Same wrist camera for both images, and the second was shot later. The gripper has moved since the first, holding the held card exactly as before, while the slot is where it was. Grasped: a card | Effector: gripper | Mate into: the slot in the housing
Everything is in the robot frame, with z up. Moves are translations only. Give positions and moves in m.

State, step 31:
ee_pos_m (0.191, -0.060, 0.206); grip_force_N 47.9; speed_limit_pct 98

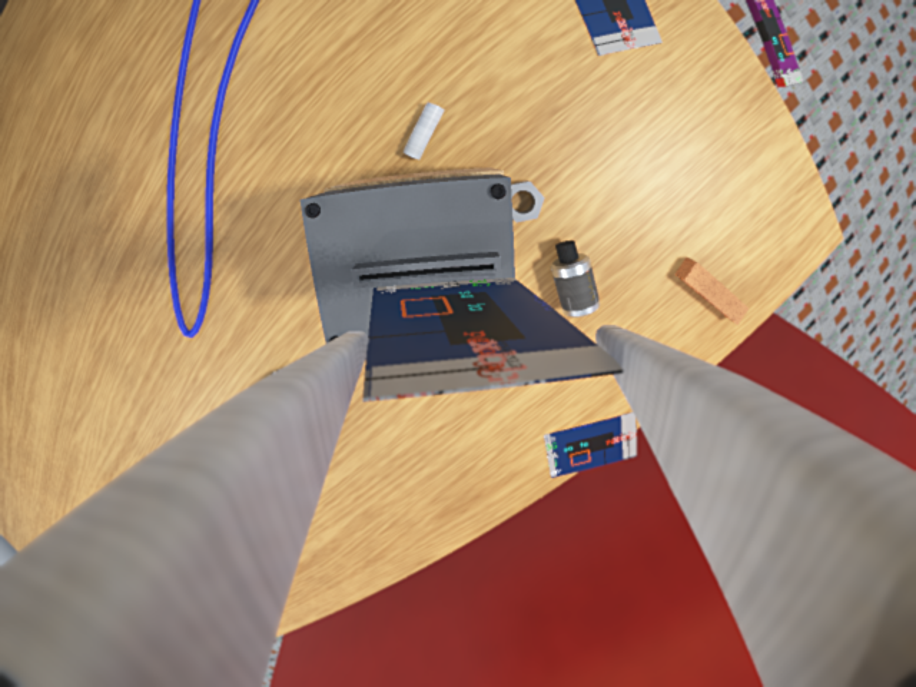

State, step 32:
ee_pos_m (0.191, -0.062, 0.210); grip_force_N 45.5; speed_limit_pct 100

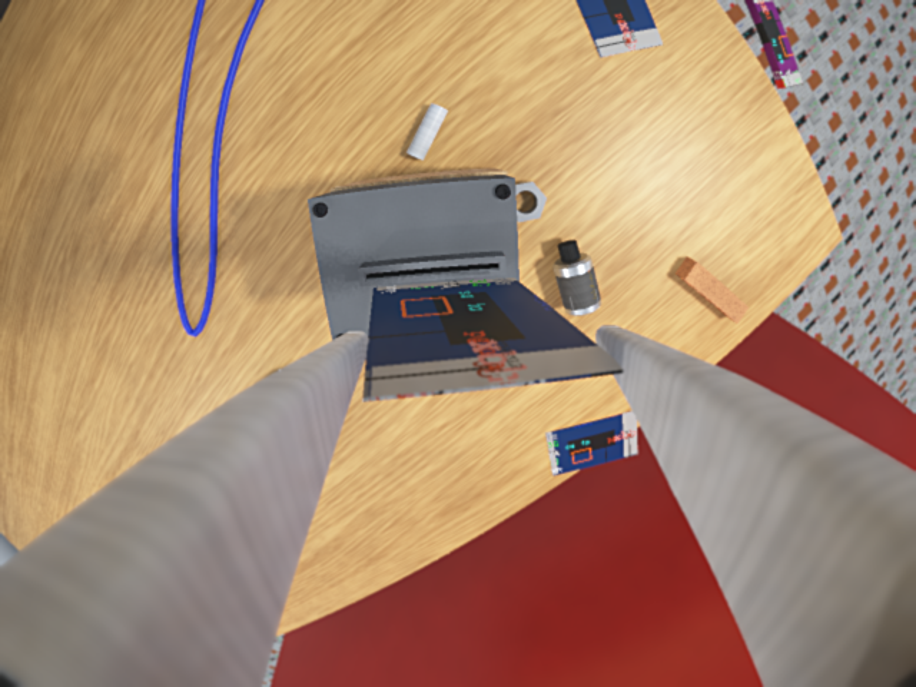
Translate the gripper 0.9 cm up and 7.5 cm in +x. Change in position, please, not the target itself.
(0.075, 0.000, 0.009)
